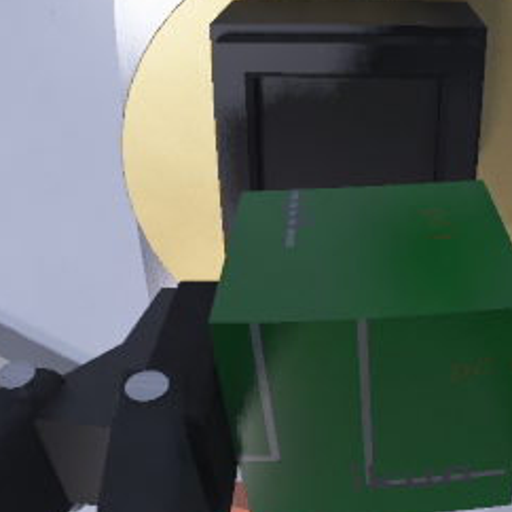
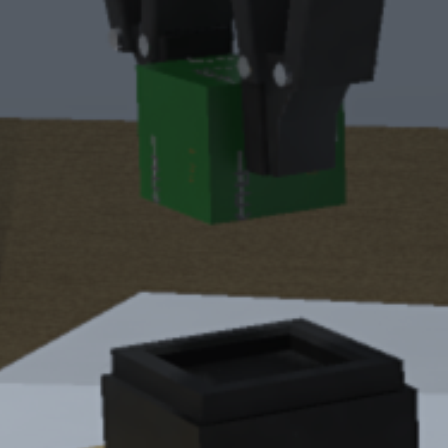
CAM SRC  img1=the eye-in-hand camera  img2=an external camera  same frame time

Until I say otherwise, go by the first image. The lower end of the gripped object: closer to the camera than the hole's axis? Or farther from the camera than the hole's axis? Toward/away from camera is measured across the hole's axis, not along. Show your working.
The first image: leading end at (367, 287), hole at (346, 167)
The second image: leading end at (242, 200), hole at (254, 354)
Let g be the gap along the axis, d the offset away from the first image's camera, and s the offset to the right in the first image
s ≈ 3.3 mm
In the first image it looks 17.1 mm out along the axis: 0.42 g + 0.91 d - 0.03 s = 17.1
In the second image it looks 32.7 mm out along the axis: 0.97 g - 0.11 d - 0.22 s = 32.7
Solving: g = 34.8 mm, d = 2.8 mm
Answer: Farther

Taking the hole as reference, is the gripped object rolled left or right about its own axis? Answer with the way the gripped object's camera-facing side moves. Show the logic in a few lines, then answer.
Across its leading end, its midline runs from (254, 291) to (478, 279)
Matched to the hole, that would run from (253, 287) to (478, 283)
So it's rolled about 3° left
Answer: Left

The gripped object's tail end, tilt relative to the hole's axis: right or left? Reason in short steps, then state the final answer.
Leading end at (367, 287)
20 mm back along its center line: (375, 380)
If it were straight, that would be at (369, 380)
The difference has a component of 5.4 px right
At about 8.47 px/mm, that's 5.4 / 8.47 = 0.6 mm
Its tail end leans asin(0.6 / 20) = 2° that way, so its leading end points left
Answer: Right

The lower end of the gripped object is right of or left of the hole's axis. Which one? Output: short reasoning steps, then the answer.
Leading end at (367, 287), hole at (346, 167)
Gap along the axis ≈ 34.8 mm
Pushed straight in, it lands at (364, 181)
Its miss has a component of 17.4 px right
Scale that way ≈ 5.35 px/mm
Offset = 17.4 / 5.35 = 3.3 mm
Answer: Right

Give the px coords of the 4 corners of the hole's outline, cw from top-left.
(252, 79), (442, 81), (432, 246), (260, 244)

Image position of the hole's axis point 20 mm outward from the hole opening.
(345, 219)

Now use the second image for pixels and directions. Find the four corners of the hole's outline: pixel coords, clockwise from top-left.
(150, 350), (289, 327), (361, 358), (217, 382)

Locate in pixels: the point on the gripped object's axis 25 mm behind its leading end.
(239, 85)

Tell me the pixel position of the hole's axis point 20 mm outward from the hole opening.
(250, 264)

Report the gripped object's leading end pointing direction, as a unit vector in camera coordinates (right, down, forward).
[0.02, 0.98, 0.20]

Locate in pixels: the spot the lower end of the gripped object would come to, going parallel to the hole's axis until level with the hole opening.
(249, 359)

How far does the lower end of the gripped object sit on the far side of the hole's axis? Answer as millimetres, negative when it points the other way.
-4.2

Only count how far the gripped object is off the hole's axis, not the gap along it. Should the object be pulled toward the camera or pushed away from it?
pushed
